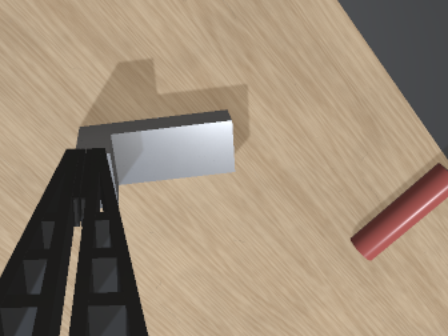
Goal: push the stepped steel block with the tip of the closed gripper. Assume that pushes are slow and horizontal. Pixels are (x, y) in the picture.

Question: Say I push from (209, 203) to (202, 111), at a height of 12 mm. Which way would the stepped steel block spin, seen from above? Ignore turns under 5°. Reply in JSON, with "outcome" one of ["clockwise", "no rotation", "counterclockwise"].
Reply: {"outcome": "counterclockwise"}
